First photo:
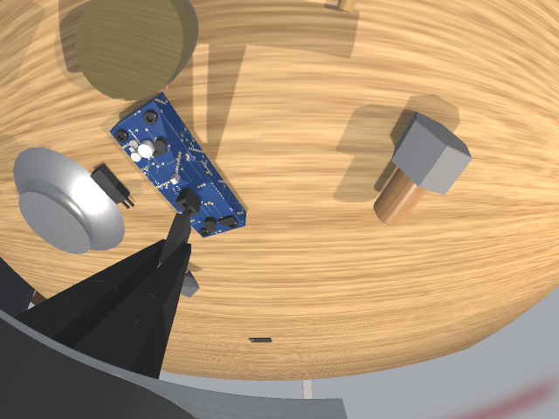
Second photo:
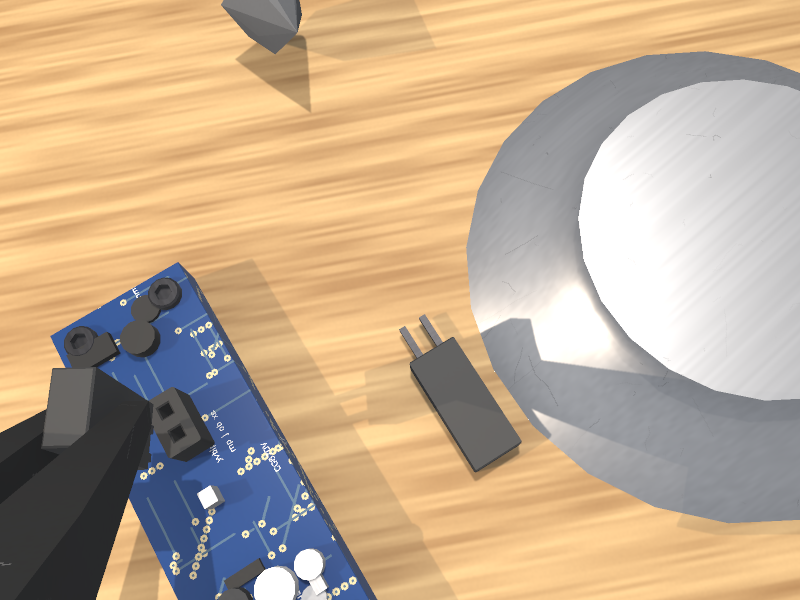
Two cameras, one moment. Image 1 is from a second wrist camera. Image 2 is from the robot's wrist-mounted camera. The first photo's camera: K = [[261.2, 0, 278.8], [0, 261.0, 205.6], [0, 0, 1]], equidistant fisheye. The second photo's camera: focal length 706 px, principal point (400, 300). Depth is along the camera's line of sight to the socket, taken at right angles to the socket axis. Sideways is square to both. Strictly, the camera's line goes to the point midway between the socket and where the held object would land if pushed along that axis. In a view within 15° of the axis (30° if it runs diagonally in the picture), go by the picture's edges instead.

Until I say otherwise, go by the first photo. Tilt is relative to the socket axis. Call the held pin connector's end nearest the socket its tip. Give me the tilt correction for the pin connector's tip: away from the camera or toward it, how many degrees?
Away from the camera, 4°
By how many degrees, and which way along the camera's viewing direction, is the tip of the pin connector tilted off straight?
4° toward the camera
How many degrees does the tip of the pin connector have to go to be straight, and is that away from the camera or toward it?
4°, away from the camera
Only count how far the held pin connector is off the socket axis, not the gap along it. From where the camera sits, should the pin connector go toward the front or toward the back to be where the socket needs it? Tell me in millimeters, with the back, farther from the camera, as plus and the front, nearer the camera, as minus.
+5.0 mm
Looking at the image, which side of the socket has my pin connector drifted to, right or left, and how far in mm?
Right, 0.9 mm
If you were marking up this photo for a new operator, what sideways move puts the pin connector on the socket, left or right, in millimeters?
Left, 0.9 mm
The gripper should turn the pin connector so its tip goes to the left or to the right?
So the tip goes to the left.
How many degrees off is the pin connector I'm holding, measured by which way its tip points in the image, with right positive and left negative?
3°
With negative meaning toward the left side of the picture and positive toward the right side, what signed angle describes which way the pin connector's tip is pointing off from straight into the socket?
+3°
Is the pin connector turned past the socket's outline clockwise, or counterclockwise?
clockwise
